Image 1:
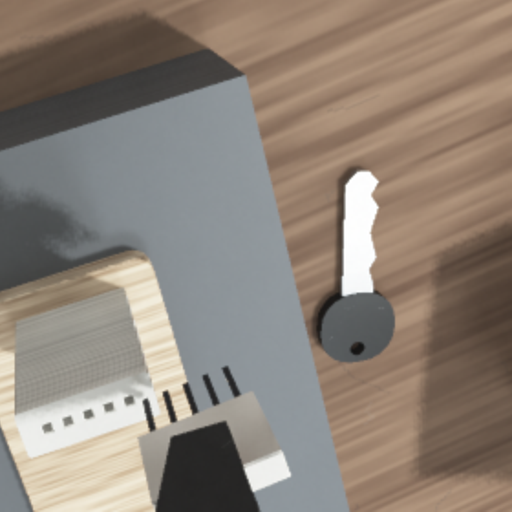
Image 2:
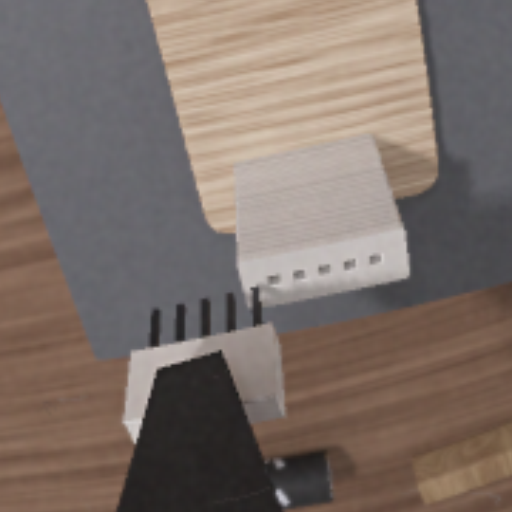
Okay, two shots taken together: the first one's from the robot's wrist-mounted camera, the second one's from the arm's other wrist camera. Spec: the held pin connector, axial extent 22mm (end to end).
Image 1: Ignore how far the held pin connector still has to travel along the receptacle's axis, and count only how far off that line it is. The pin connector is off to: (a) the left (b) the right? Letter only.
b
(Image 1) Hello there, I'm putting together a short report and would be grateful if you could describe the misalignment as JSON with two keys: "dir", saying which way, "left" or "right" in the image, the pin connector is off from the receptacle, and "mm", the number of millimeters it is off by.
{"dir": "right", "mm": 16.6}
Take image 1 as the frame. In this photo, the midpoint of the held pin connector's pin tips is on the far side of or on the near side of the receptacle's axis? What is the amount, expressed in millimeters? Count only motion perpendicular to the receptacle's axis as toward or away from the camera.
1.5 mm to the near side
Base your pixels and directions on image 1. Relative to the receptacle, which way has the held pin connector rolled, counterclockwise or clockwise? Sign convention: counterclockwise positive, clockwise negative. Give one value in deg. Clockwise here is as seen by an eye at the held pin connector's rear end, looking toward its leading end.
4
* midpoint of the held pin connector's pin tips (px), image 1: (185,385)
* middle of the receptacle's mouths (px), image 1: (88,415)
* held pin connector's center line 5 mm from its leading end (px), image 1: (192,405)
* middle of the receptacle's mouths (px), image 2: (325,271)
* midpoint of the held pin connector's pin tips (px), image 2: (205,300)
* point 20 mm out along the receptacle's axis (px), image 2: (341,374)
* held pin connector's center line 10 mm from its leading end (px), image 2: (205,352)
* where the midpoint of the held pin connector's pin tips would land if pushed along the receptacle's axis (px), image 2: (205,295)
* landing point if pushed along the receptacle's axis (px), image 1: (184,380)
